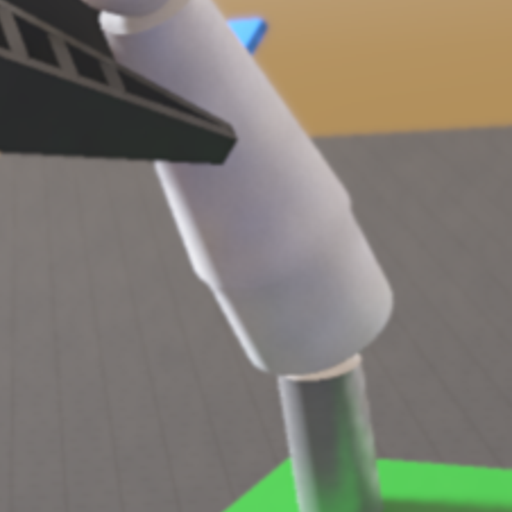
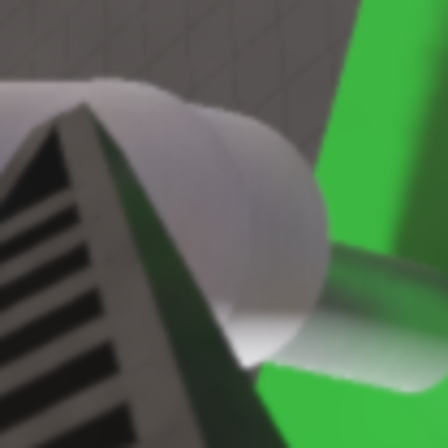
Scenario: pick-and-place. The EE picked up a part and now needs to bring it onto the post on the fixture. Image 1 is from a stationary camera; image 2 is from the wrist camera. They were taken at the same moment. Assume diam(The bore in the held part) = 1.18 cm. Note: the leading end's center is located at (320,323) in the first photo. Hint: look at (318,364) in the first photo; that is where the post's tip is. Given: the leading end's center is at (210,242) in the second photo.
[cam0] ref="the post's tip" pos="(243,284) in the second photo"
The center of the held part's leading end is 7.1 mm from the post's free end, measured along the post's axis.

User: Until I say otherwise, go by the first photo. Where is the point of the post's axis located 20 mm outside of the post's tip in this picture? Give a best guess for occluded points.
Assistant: (297,227)
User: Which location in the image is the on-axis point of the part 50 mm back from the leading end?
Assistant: (170,42)
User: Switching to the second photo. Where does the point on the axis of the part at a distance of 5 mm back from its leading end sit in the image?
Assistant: (182,240)
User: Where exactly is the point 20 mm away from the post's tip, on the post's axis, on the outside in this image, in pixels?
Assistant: (56,237)
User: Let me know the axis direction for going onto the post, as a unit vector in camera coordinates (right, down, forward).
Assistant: [0.60, 0.18, 0.78]
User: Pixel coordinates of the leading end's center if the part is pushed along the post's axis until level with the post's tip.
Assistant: (272,259)
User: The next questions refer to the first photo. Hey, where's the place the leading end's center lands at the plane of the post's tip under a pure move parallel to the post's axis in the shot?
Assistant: (327,371)
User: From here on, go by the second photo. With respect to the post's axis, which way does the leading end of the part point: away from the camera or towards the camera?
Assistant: away
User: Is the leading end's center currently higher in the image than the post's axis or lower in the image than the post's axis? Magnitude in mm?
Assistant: higher, 2.7 mm
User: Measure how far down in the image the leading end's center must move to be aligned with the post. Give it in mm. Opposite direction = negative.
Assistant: +2.7
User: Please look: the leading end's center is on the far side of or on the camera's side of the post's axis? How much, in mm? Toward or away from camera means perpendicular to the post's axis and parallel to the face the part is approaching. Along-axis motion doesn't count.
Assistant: camera's side, 2.5 mm
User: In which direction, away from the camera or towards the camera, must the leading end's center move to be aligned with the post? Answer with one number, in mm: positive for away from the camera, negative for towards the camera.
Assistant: +2.5
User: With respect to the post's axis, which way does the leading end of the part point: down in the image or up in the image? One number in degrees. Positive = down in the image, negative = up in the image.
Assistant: -5
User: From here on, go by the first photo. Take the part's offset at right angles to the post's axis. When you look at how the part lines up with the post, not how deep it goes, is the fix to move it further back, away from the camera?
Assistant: Yes
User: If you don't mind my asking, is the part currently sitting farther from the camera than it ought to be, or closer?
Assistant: closer
